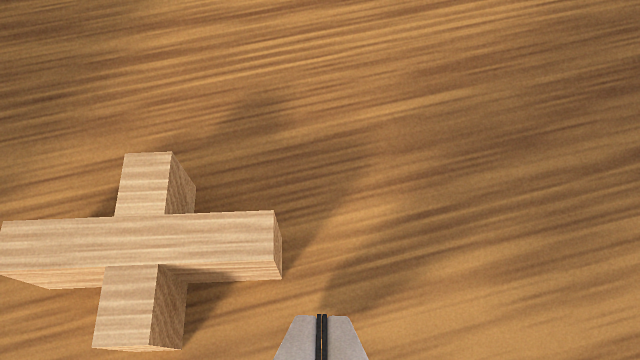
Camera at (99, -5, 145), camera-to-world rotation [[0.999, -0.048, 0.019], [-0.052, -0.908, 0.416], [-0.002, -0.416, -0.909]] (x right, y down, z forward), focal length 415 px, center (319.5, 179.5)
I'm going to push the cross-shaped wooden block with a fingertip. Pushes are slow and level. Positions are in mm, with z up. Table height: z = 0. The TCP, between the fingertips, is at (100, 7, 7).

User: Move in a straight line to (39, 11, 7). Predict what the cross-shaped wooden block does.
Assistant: It slides, and turns clockwise by about 40° (seen from above).

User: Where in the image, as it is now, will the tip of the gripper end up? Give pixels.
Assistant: (125, 324)

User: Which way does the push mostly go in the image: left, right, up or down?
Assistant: left
